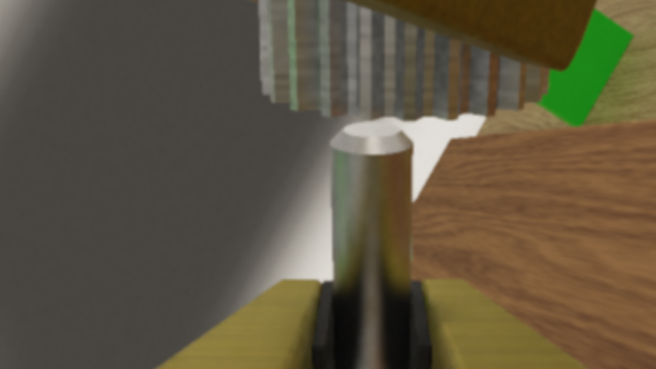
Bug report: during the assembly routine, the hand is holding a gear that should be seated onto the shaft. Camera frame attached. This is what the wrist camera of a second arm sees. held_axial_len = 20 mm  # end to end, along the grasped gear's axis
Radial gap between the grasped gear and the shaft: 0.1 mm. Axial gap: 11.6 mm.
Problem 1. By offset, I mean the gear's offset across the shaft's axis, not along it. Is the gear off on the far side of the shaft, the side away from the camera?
No
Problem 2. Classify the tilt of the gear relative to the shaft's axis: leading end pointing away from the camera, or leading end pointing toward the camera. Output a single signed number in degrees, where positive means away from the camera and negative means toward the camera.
0
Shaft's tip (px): (371, 129)
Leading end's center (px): (404, 86)
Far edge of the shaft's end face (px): (372, 122)
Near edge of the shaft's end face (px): (371, 137)
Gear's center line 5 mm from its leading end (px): (405, 33)
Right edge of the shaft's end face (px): (400, 129)
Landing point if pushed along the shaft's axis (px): (402, 202)
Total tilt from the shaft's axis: 0 deg
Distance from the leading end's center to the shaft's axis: 28.5 mm
